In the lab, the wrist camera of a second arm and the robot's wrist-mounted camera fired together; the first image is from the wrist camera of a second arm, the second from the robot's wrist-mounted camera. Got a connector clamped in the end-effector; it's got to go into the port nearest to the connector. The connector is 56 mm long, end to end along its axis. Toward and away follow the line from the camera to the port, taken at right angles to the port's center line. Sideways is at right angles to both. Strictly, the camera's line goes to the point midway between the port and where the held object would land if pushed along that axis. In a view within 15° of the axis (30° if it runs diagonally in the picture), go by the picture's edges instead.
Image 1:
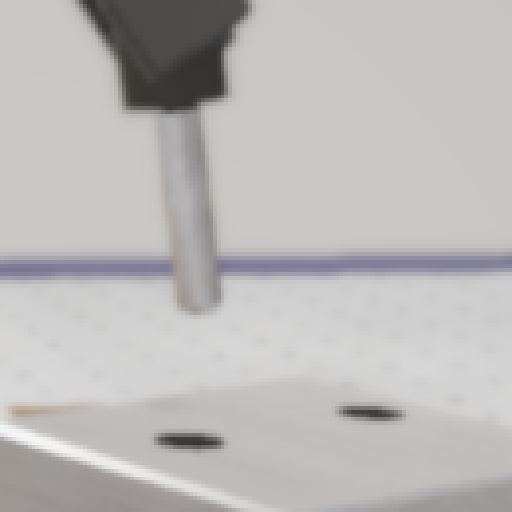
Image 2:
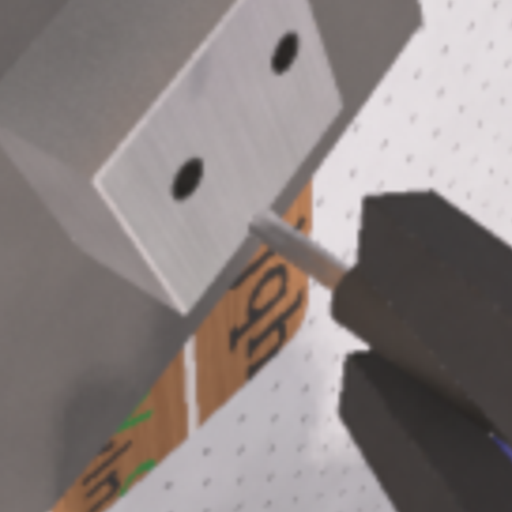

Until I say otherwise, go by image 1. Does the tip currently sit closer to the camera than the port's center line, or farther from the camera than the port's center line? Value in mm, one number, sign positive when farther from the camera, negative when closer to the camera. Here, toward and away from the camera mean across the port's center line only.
-1
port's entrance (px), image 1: (189, 441)
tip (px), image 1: (200, 311)
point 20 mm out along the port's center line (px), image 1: (202, 215)
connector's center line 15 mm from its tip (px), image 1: (180, 138)
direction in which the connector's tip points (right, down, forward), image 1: [0.14, 0.96, 0.24]
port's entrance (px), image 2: (187, 179)
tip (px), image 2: (256, 220)
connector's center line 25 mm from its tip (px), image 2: (398, 319)
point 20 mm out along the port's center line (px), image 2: (307, 244)
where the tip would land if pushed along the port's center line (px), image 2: (188, 183)
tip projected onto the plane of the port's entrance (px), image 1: (193, 443)
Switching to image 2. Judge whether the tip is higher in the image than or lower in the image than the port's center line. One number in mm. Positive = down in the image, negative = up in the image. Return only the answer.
0
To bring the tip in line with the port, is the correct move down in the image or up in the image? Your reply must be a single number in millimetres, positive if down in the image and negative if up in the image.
0
